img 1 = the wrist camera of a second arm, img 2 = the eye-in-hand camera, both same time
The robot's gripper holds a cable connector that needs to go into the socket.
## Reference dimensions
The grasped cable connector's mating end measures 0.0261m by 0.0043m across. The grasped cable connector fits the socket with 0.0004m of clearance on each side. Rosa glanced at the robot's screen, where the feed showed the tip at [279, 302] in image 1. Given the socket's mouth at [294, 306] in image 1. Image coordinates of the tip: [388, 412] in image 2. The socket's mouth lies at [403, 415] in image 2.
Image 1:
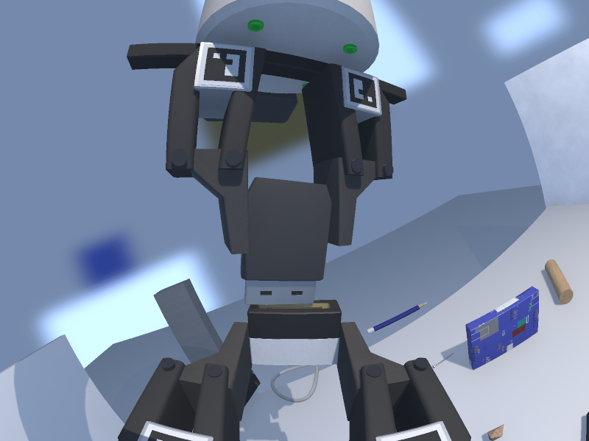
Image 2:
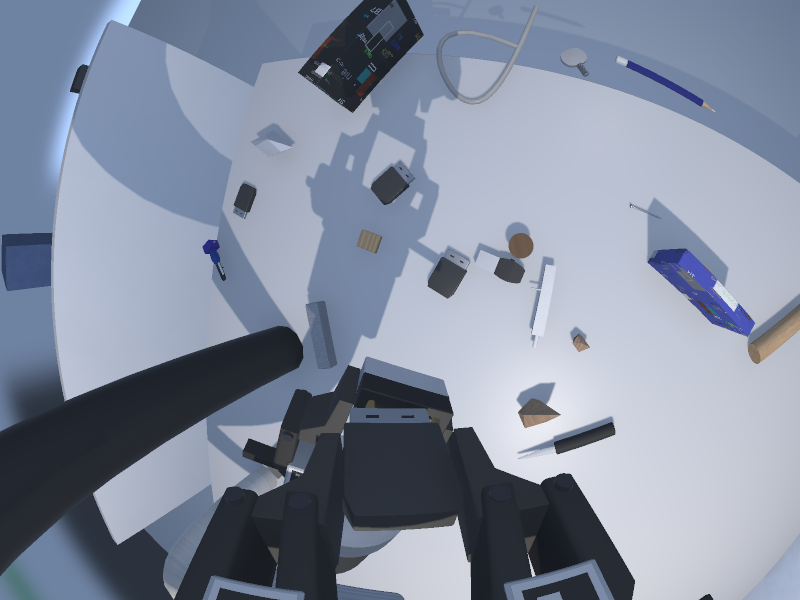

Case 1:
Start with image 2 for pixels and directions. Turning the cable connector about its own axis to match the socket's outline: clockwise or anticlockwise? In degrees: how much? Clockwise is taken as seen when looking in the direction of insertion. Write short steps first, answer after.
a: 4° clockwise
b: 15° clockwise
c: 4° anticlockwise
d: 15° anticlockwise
Across its tip, its midline runs from [349, 412] to [426, 412]
Matched to the socket, that would run from [351, 404] to [423, 420]
So it's rolled about 15° anticlockwise
Answer: b
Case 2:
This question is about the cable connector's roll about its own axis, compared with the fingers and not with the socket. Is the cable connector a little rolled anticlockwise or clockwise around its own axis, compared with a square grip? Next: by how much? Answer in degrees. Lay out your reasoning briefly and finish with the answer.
Across its tip, its midline runs from [349, 412] to [426, 412]
Square in the fingers, that would run from [349, 415] to [426, 409]
So it's rolled about 7° clockwise
Answer: 7° clockwise
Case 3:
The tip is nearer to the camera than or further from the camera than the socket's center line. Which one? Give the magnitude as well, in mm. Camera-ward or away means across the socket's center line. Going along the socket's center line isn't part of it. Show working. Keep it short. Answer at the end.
Image 2: tip at [388, 412], socket at [403, 415]
Image 1: tip at [279, 302], socket at [294, 306]
Let g be the gap along the axis, d the offset away from image 2's camera, and s the offset to the right in image 2
s ≈ -5.1 mm
In image 2 it looks -1.2 mm out along the axis: 0.6 g + 0.8 d + 0.03 s = -1.2
In image 1 it looks 1.3 mm out along the axis: 0.91 g - 0.39 d + 0.15 s = 1.3
Solving: g = 1.3 mm, d = -2.3 mm
Answer: 2.3 mm nearer
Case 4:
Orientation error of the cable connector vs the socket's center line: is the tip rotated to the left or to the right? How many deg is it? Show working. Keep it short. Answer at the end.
Tip at [388, 412]
30 mm back along its center line: [398, 478]
If it were straight, that would be at [388, 476]
The difference has a component of 9.7 px to the right
At about 3.76 px/mm, that's 9.7 / 3.76 = 2.6 mm
Its tail end leans asin(2.6 / 30) = 5° that way, so its tip points to the left
Answer: 5° left
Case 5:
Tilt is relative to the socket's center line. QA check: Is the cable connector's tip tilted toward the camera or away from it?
The tip is tilted 2° toward the camera.
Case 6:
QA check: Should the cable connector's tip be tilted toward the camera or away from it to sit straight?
The tip should be tilted 2° away from the camera.
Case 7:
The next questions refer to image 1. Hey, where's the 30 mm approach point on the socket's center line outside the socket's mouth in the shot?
[294, 226]
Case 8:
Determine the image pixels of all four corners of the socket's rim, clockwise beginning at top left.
[259, 302], [329, 302], [331, 308], [257, 308]
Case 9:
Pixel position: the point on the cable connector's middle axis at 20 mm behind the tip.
[283, 251]
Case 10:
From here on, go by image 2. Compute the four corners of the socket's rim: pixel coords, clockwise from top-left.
[368, 399], [441, 419], [436, 429], [364, 410]
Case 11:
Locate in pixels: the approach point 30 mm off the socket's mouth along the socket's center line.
[408, 478]
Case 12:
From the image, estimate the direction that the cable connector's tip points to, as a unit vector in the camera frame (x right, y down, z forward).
[-0.12, -0.32, 0.94]
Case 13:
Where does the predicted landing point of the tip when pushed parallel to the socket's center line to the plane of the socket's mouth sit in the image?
[388, 410]
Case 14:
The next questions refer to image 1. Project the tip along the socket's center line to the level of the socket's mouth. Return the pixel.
[279, 305]
